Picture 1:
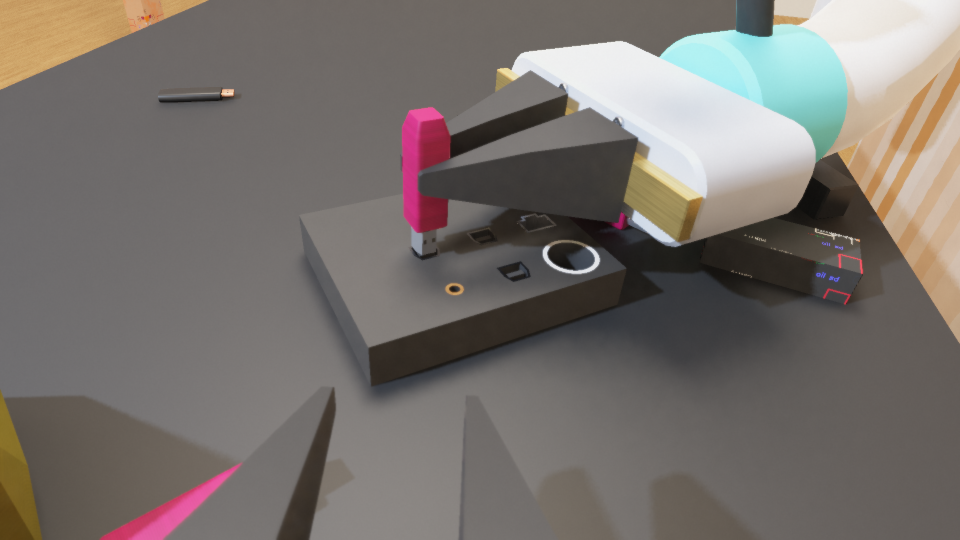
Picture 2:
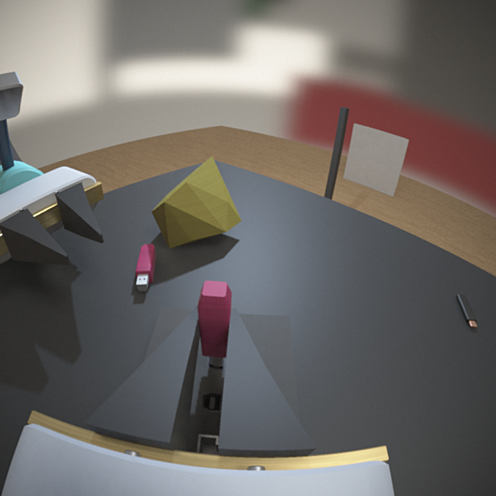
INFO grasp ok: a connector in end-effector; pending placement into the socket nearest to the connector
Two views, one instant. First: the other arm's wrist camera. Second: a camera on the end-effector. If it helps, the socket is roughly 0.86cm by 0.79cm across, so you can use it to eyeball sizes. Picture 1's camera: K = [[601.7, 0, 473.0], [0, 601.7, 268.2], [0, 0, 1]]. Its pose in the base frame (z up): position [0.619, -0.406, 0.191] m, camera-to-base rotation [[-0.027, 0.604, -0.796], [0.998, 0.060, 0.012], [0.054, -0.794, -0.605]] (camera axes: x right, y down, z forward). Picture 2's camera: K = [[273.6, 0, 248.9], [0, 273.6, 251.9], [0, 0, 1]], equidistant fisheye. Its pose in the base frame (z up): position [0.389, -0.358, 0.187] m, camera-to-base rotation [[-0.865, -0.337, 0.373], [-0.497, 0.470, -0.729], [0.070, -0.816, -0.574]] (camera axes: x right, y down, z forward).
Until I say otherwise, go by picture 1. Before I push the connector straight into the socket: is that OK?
Yes. It's lined up and straight, so push it straight in.
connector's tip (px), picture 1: (425, 248)
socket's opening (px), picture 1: (425, 251)
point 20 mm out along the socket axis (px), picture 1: (426, 205)
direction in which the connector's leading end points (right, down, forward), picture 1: [-0.05, 0.79, 0.60]
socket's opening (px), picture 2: (216, 361)
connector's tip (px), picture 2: (216, 360)
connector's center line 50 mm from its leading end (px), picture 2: (214, 293)
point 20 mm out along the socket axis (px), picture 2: (215, 339)
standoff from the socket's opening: 1.1 mm
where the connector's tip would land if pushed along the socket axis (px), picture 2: (216, 361)
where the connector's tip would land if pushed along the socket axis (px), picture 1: (425, 251)
